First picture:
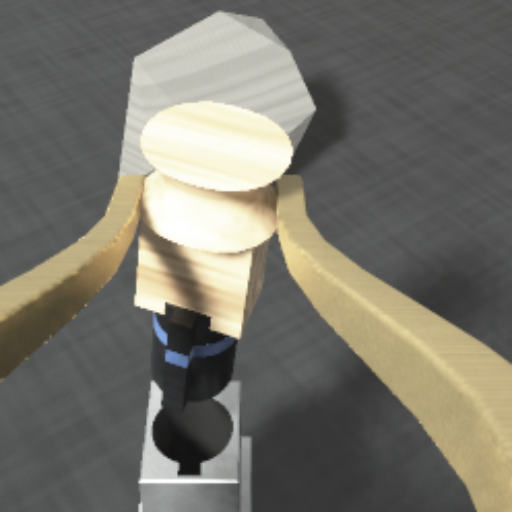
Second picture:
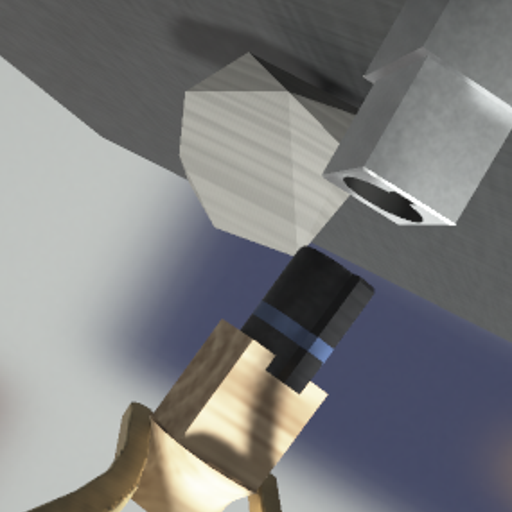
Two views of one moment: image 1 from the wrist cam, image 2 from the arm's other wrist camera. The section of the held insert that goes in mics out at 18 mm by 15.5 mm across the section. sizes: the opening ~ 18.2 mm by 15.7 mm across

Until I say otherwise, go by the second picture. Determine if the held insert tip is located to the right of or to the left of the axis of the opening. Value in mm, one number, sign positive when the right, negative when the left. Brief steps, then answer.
Leading end at (337, 270), opening at (382, 199)
Gap along the axis ≈ 14.2 mm
Pushed straight in, it lands at (378, 199)
Its miss has a component of 3.8 px to the left
Scale that way ≈ 5.74 px/mm
Offset = 3.8 / 5.74 = 0.7 mm
Answer: -0.7
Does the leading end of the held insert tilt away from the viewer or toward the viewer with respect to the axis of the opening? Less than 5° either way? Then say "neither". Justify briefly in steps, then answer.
If it were straight, the held insert would be seen about 84° from end-on
It's seen about 82° from end-on
Its tail end leans 84 - 82 = 2° toward the viewer, so its leading end points away from the viewer
Answer: neither
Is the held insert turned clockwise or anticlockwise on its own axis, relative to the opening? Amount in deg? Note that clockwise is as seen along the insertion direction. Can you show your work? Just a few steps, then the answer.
Across its leading end, its midline runs from (310, 247) to (363, 291)
Matched to the opening, that would run from (305, 245) to (368, 293)
So it's rolled about 17° clockwise
Answer: 17° clockwise
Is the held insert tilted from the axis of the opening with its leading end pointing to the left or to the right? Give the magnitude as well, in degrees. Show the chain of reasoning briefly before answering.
Leading end at (337, 270)
50 mm back along its center line: (173, 494)
If it were straight, that would be at (198, 509)
The difference has a component of 28.7 px to the left
At about 5.52 px/mm, that's 28.7 / 5.52 = 5.2 mm
Its tail end leans asin(5.2 / 50) = 6° that way, so its leading end points to the right
Answer: 6° right
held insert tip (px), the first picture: (191, 369)
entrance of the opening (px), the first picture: (192, 428)
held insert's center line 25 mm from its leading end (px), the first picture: (202, 270)
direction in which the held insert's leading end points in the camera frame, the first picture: [-0.11, 0.87, 0.48]
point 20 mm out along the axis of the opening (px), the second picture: (324, 299)
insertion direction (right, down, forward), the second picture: [0.49, -0.87, -0.08]
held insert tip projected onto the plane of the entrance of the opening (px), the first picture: (193, 420)
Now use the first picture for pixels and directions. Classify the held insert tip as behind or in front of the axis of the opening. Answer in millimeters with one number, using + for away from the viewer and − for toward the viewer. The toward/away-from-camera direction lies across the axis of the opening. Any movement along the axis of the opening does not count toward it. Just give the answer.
1.7
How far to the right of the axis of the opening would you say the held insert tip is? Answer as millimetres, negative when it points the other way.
0.3
